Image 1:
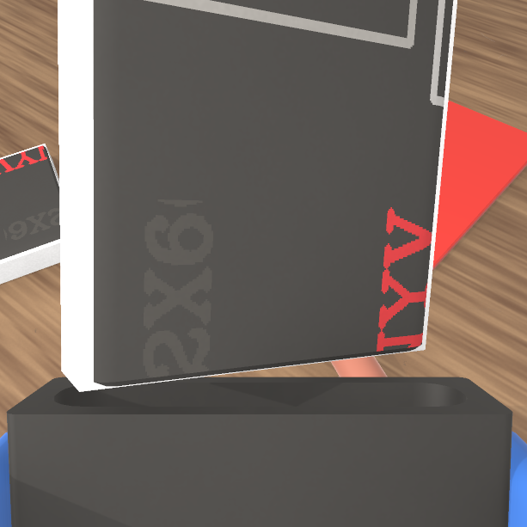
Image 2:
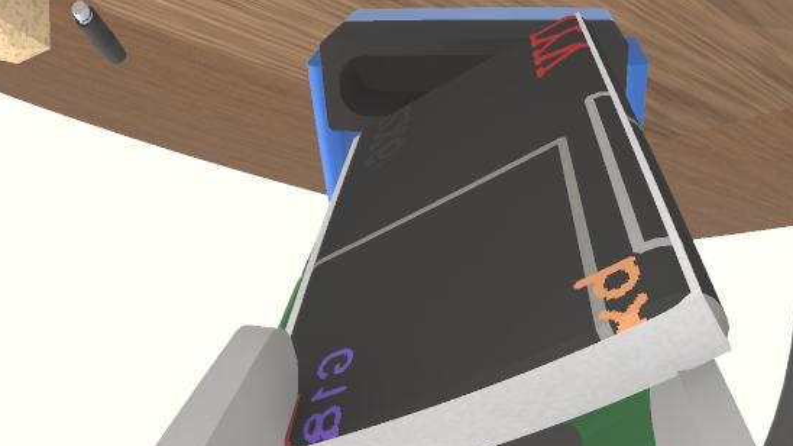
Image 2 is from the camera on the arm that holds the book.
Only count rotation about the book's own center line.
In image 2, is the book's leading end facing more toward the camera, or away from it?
away
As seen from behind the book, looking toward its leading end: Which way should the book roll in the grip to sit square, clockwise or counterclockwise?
clockwise
